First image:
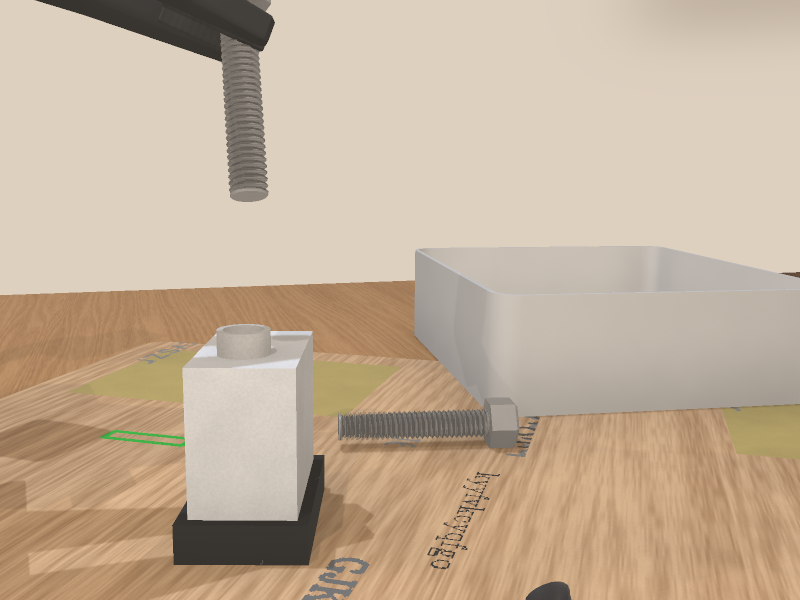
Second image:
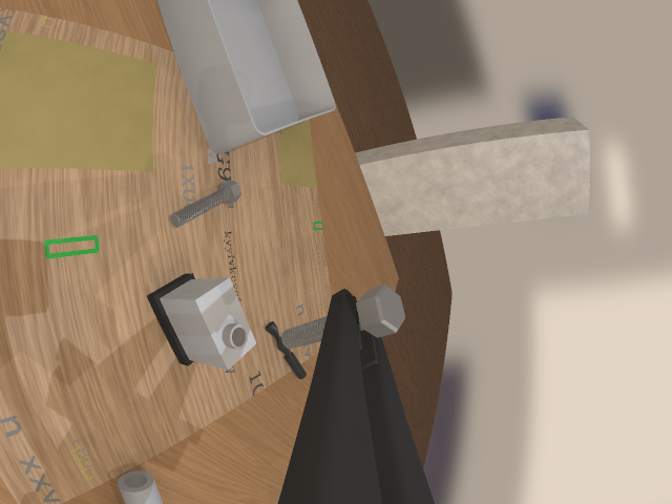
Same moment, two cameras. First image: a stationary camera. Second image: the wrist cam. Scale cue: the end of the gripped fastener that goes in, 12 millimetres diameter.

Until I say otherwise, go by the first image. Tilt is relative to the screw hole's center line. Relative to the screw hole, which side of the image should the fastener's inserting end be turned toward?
Left
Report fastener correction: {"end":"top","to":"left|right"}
{"end":"top","to":"right"}
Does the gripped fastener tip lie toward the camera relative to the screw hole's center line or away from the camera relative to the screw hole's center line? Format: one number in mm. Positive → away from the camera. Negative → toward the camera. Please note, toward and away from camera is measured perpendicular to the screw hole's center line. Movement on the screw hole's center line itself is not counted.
0.4
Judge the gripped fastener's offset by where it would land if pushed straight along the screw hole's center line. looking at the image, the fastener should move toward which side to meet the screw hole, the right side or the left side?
the left side
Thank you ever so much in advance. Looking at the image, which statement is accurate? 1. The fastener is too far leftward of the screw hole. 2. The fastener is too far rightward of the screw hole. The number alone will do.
2
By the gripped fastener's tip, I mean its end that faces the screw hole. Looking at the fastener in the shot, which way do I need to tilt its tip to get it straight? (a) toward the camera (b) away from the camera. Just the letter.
b
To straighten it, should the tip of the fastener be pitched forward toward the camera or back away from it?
The tip should be pitched back away from the camera.
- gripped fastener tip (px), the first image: x=249, y=196
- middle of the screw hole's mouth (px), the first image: x=243, y=329
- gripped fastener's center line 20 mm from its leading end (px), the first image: x=245, y=134
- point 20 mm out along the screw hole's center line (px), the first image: x=242, y=265
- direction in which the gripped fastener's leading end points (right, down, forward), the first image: [0.09, 0.98, -0.18]
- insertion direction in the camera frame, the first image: [-0.01, 0.99, 0.17]
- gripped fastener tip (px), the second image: x=289, y=338
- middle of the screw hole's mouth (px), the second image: x=239, y=336
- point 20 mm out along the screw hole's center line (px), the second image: x=261, y=339
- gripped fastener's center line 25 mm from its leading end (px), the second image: x=317, y=331
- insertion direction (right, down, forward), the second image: [-0.87, 0.09, 0.48]
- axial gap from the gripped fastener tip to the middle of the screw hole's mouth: 40.8 mm
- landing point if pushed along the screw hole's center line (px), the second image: x=240, y=333
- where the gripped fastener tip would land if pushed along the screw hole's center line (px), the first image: x=251, y=328
